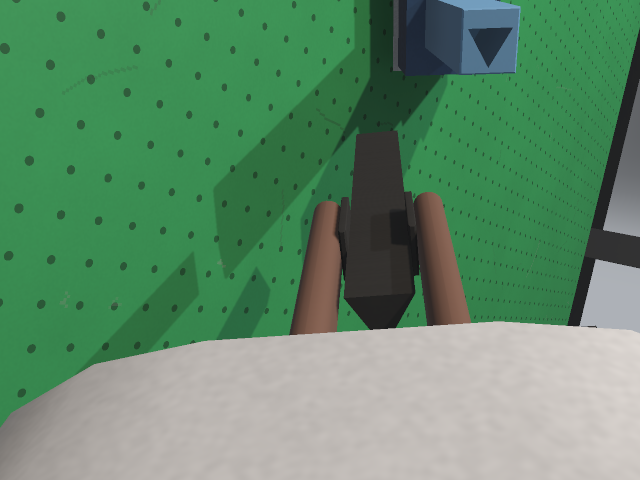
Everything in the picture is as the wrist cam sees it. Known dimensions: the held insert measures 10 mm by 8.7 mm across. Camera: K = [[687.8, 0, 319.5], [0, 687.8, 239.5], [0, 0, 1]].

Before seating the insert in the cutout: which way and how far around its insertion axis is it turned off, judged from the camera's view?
counterclockwise 5°
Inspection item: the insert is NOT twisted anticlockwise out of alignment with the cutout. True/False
False
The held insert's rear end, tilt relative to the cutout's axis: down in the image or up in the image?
down
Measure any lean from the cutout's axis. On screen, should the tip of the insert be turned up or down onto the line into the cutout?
down
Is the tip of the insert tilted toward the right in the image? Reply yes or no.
yes
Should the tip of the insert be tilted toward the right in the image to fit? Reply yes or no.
no
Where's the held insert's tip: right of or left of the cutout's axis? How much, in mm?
left, 26.6 mm
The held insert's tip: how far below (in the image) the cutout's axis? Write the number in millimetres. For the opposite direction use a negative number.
23.5
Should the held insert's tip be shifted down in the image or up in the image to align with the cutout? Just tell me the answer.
up
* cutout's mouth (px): (489, 41)
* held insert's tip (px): (377, 143)
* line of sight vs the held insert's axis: 17°
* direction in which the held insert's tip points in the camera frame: [0.07, -0.43, 0.90]
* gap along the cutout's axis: 5.8 mm
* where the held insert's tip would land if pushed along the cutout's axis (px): (375, 137)
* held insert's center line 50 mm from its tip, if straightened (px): (402, 214)
